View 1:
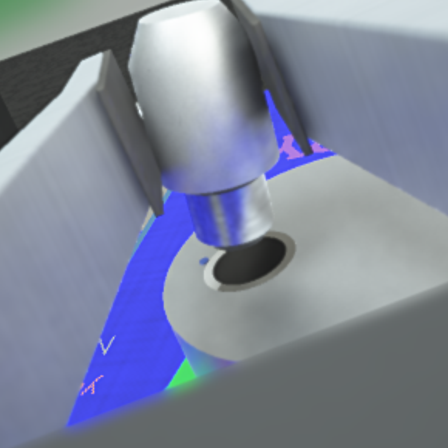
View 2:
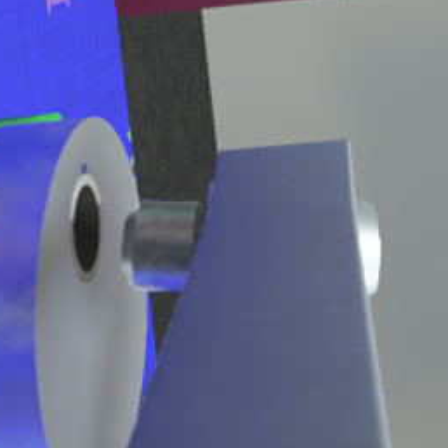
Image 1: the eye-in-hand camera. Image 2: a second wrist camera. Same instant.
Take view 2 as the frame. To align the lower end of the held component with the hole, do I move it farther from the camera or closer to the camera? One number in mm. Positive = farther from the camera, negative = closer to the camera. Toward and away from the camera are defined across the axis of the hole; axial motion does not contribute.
+3.3
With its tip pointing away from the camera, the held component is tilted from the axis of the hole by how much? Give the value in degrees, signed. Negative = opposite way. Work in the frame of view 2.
-6.7
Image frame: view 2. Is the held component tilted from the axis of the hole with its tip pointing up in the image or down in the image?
up
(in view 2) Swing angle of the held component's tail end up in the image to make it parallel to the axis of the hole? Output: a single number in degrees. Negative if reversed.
+5.6
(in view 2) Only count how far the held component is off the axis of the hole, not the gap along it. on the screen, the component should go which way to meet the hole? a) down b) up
b
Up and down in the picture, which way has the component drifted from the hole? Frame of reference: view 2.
Down
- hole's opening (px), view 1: x=249, y=260
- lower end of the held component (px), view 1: x=237, y=236
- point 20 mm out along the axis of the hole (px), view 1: x=208, y=169
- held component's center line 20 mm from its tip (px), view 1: x=211, y=134
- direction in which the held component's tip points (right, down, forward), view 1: [0.26, 0.94, 0.21]
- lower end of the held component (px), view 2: x=126, y=244
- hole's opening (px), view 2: x=87, y=227
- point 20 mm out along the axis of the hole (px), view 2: x=198, y=218
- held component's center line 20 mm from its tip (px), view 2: x=243, y=246
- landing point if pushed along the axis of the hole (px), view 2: x=81, y=248
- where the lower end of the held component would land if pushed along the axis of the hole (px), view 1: x=253, y=272
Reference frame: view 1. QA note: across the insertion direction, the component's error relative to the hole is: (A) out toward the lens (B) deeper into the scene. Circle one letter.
A
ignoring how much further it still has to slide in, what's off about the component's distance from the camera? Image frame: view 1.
it's too close
